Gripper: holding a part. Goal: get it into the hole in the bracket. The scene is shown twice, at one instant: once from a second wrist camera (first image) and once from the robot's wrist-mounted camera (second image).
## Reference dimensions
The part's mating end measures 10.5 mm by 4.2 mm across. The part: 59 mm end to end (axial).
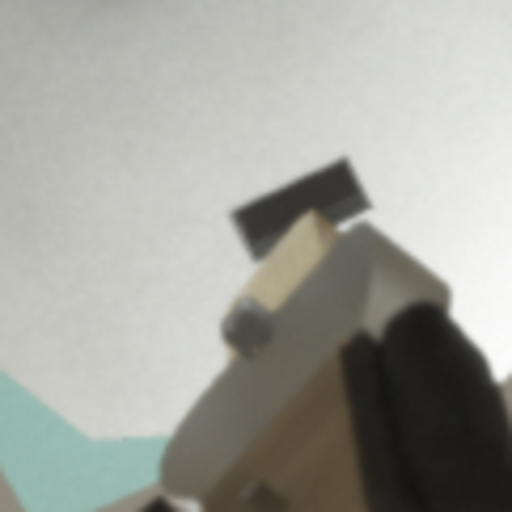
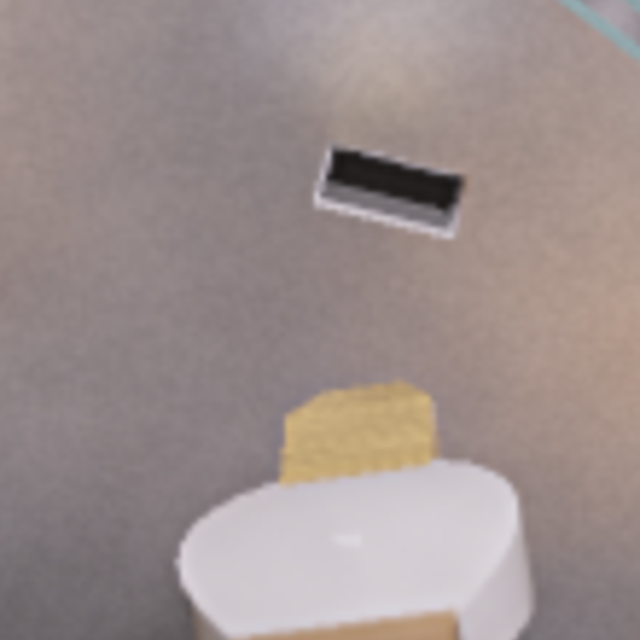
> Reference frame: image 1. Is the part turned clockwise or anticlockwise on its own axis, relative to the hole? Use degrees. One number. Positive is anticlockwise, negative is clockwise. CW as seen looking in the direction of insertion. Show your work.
Across its leading end, its midline runs from x=262, y=284 to x=311, y=228
Matched to the hole, that would run from x=252, y=272 to x=321, y=240
So it's rolled about 24° anticlockwise
Answer: 24

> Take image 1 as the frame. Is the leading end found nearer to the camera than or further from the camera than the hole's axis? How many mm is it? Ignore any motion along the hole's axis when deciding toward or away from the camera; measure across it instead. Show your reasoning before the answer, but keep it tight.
Image 1: leading end at x=286, y=256, hole at x=299, y=209
Image 2: leading end at x=365, y=400, hole at x=392, y=191
Let g be the gap along the axis, d the offset away from image 1's camera, and s the offset to the right in image 1
s ≈ -1.6 mm
In image 1 it looks 3.4 mm out along the axis: 0.32 g + 0.95 d + 0.01 s = 3.4
In image 2 it looks 15.4 mm out along the axis: 0.39 g - 0.78 d - 0.48 s = 15.4
Solving: g = 26.7 mm, d = -5.4 mm
Answer: nearer, 5.4 mm

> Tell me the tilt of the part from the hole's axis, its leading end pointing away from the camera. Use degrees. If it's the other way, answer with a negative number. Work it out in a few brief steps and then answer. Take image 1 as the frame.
If it were straight, the part would be seen about 20° from end-on
It's seen about 20° from end-on
Its back end leans 20 - 20 = 0°
Answer: 0

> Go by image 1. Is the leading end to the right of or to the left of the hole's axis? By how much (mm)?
left, 1.6 mm

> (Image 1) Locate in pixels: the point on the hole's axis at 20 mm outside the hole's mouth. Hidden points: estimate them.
x=312, y=289

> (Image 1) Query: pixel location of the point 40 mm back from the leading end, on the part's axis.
x=316, y=483

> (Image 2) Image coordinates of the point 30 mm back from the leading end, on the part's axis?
x=354, y=619

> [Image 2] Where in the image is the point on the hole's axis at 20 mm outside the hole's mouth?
x=388, y=297

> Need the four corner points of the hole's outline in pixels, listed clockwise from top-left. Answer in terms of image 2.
x=334, y=148, x=465, y=182, x=449, y=233, x=319, y=200

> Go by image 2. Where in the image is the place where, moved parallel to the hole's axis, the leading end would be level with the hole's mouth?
x=372, y=251

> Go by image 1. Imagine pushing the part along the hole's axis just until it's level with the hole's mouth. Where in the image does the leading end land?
x=273, y=154
